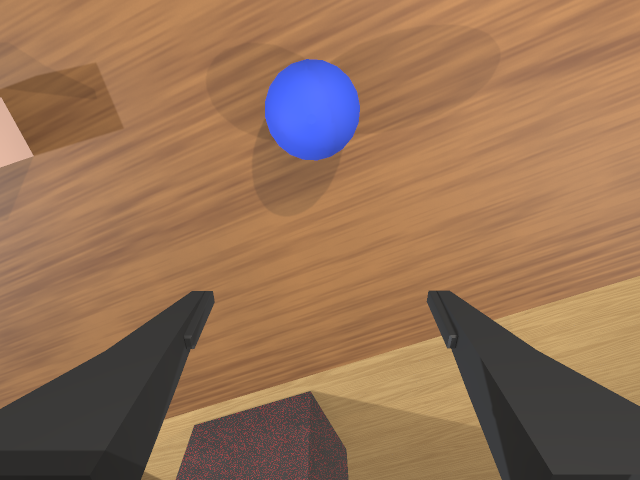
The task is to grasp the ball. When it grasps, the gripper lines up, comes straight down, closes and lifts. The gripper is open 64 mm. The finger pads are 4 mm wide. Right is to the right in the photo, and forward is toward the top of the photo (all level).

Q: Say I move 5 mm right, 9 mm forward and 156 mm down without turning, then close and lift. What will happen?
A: A finger catches its edge, and pushes it aside.

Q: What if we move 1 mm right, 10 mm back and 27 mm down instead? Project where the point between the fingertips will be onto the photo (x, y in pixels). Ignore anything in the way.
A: (322, 275)

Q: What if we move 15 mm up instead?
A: (320, 328)
